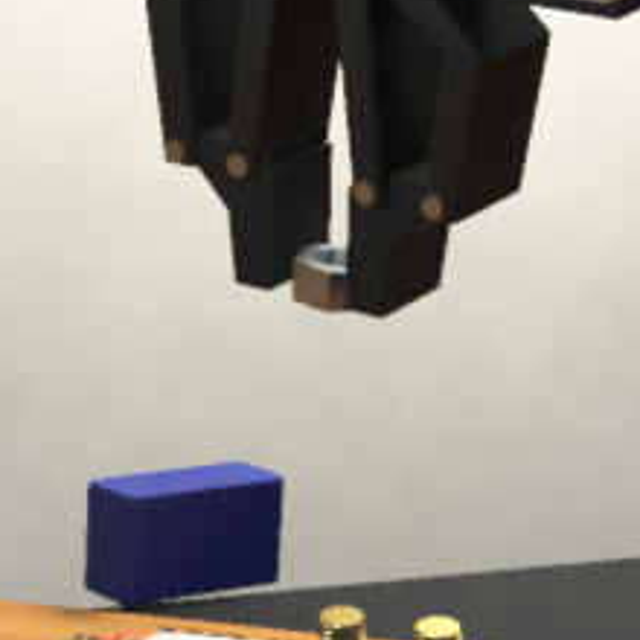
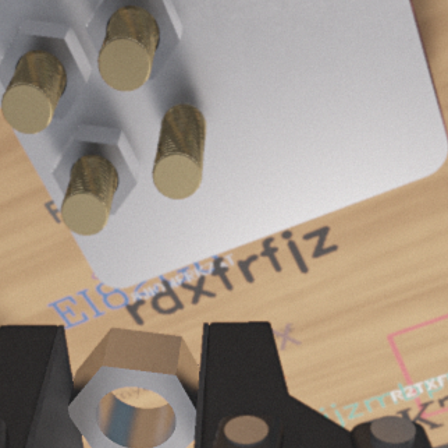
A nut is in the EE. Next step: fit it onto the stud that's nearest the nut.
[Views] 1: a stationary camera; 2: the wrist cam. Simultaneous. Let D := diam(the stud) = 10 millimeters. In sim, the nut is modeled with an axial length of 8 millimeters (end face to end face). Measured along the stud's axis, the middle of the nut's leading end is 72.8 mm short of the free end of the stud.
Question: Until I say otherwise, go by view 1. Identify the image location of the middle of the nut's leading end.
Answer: [335, 298]
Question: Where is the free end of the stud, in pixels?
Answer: [342, 615]
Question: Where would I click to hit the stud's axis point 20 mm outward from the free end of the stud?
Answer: [344, 530]
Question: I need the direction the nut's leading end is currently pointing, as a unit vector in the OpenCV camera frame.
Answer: [-0.05, 0.89, 0.46]
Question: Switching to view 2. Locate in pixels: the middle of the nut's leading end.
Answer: [143, 378]
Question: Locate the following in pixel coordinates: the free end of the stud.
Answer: [176, 177]
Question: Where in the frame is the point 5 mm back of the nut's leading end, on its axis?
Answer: [139, 401]
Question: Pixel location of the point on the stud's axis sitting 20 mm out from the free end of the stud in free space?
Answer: [169, 226]
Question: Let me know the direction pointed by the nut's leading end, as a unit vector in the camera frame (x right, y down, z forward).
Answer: [0.09, -0.70, 0.71]
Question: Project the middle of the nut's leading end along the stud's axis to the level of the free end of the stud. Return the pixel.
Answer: [176, 151]
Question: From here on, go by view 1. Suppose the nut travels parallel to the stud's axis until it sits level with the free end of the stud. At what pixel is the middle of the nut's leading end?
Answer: [327, 624]
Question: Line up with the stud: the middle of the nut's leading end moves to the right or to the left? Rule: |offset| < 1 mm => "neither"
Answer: Right
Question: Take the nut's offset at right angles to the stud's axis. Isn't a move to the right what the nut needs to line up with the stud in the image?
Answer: Yes
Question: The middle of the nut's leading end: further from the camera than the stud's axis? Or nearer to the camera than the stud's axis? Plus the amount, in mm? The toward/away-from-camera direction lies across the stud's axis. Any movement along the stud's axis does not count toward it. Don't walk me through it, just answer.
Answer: Nearer, 4.2 mm
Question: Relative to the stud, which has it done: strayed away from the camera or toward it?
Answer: toward
